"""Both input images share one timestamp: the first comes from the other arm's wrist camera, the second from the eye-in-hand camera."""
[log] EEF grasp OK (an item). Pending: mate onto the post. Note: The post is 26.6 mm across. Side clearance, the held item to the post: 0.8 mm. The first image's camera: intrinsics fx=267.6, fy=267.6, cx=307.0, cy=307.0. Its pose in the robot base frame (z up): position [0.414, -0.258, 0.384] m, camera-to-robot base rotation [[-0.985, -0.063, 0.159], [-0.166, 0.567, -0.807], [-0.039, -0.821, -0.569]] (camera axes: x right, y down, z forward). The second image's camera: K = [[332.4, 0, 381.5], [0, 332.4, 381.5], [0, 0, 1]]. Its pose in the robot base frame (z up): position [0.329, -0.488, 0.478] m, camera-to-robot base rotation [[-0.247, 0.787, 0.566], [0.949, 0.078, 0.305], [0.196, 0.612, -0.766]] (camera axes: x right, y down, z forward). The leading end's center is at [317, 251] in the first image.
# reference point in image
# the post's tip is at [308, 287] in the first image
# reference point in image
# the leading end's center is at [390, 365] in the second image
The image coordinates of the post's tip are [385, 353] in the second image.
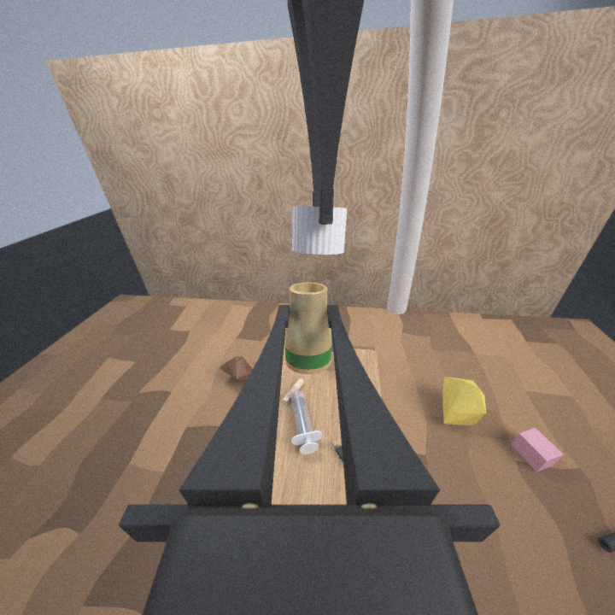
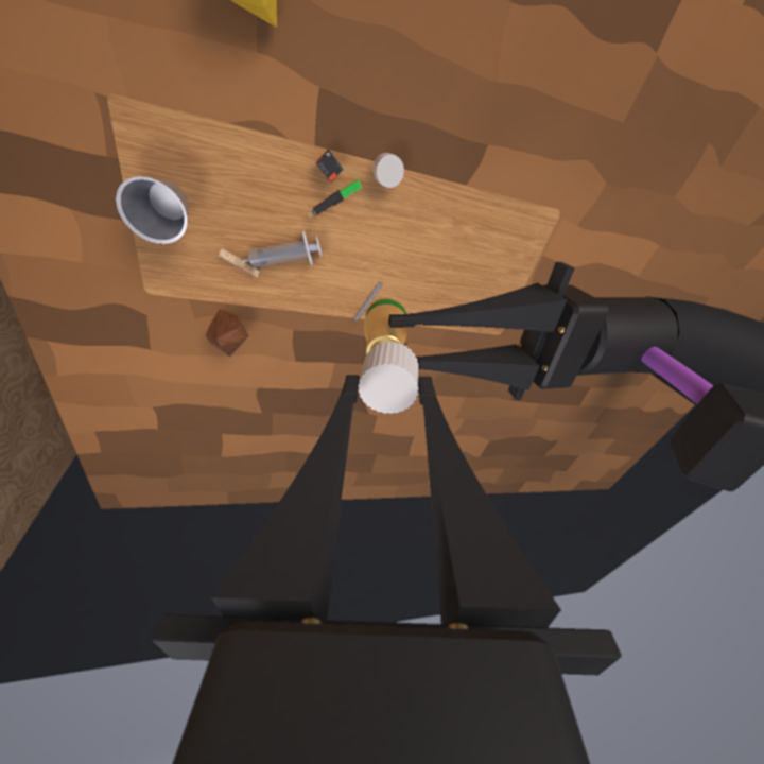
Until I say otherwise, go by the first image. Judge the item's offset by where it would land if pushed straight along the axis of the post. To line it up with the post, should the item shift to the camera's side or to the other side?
the other side
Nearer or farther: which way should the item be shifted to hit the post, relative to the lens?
Farther
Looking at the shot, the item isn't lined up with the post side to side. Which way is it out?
Right
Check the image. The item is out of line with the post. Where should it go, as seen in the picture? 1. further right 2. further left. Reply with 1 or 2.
2
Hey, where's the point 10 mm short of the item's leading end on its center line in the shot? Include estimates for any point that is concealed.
[318, 235]
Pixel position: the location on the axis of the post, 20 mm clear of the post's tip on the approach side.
[308, 258]
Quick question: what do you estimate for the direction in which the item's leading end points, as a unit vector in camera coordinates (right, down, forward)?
[-0.03, 0.95, 0.31]
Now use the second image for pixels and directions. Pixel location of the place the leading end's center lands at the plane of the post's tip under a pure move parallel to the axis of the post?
[391, 345]
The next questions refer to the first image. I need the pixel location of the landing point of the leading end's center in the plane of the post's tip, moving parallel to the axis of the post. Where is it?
[317, 289]
